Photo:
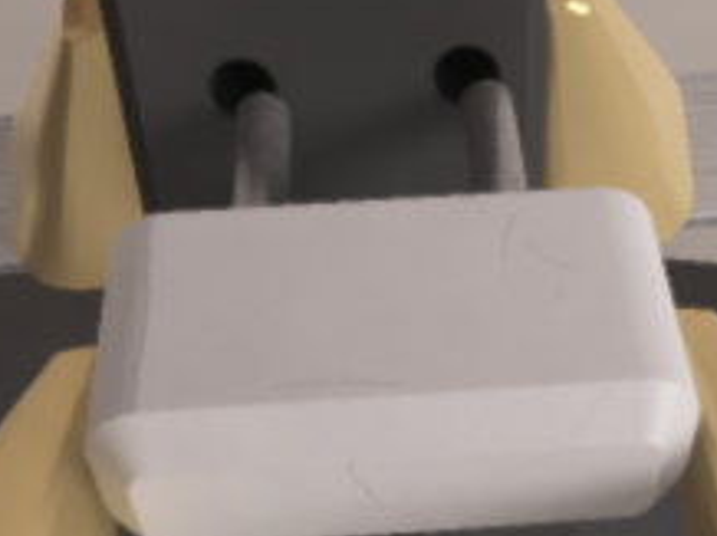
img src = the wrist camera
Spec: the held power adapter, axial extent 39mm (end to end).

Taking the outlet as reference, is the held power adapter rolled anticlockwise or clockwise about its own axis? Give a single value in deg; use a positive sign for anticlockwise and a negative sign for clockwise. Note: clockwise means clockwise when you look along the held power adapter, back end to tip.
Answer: -0.3
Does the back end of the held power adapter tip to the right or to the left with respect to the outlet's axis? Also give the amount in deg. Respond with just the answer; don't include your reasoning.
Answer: 0.1° right
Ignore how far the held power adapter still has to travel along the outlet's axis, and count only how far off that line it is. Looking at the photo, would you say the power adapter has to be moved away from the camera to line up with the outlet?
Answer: No
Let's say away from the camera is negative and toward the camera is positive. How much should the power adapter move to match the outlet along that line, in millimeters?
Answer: +1 mm
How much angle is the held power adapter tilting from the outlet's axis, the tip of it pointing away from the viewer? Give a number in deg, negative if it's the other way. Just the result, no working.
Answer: -11.0
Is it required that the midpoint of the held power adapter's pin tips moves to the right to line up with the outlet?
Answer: no
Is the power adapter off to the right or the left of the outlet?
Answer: It's off to the right.
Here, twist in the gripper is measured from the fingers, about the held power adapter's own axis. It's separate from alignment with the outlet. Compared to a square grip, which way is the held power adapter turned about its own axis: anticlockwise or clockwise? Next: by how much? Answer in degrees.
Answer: 0.0°
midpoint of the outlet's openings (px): [353, 84]
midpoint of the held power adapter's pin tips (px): [374, 103]
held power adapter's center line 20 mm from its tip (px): [385, 276]
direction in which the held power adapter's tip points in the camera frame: [-0.08, -0.75, 0.65]
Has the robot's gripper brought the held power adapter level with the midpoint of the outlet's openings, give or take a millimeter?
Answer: yes
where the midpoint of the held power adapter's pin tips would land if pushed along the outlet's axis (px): [374, 98]
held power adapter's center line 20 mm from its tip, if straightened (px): [383, 238]
